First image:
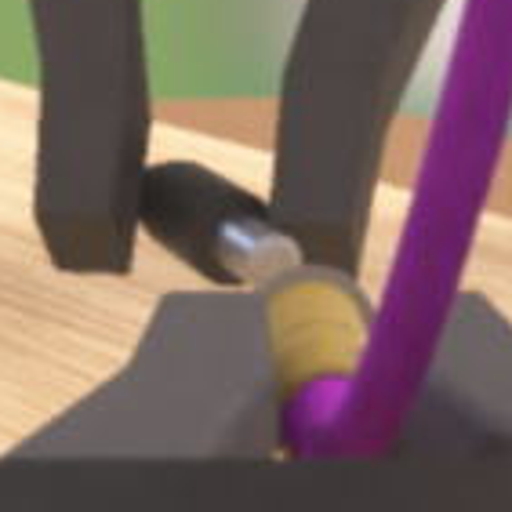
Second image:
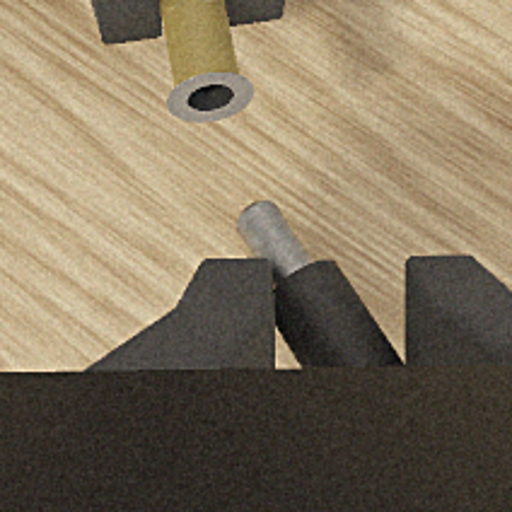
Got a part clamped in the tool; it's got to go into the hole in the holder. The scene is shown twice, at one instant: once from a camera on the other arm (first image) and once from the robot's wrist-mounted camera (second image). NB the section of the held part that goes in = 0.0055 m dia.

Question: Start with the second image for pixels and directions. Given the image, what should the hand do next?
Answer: Tilt the part's rear end 19° to the left, pivoting on its leading end. Move the part 0.0022 m to the left and 0.0010 m further from the camera. Then push it straight in.

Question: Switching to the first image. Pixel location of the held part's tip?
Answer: [276, 266]

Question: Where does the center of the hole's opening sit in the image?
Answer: [310, 330]

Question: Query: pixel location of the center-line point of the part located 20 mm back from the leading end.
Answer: [203, 218]

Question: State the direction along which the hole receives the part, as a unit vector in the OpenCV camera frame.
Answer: [0.00, 0.13, -0.99]

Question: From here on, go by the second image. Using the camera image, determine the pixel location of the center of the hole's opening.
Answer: [210, 97]

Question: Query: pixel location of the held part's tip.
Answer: [252, 211]

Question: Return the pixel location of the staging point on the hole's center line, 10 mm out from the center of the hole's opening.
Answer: [224, 166]

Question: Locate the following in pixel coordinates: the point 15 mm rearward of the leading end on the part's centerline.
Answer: [319, 315]

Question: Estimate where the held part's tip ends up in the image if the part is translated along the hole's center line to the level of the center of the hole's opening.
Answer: [227, 90]

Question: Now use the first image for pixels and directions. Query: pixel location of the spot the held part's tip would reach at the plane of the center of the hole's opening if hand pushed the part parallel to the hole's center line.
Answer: [285, 317]

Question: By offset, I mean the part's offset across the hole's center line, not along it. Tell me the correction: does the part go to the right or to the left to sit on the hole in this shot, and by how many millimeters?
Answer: To the right, 1.8 millimeters
